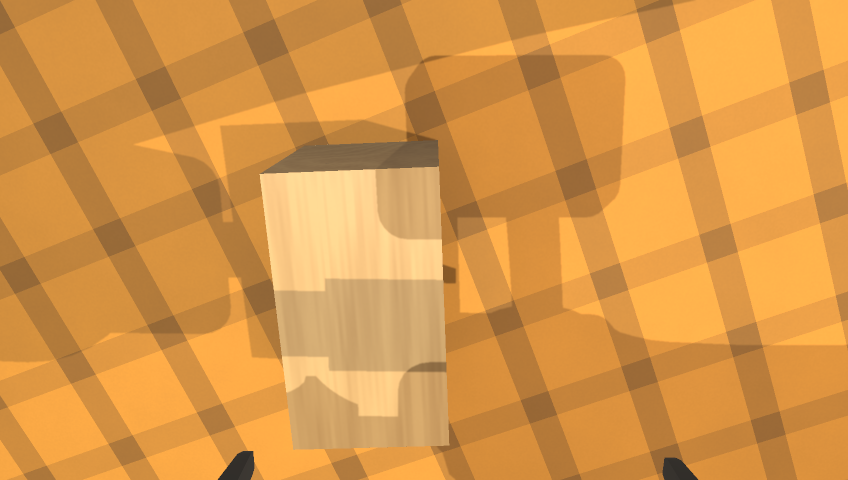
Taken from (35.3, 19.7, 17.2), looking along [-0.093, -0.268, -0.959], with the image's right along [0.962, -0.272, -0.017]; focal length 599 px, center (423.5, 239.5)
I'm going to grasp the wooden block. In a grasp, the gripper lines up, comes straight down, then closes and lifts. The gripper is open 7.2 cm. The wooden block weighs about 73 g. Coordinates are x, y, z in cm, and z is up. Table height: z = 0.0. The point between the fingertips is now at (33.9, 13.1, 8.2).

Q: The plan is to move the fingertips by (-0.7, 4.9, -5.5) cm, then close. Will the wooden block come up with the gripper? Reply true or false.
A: true
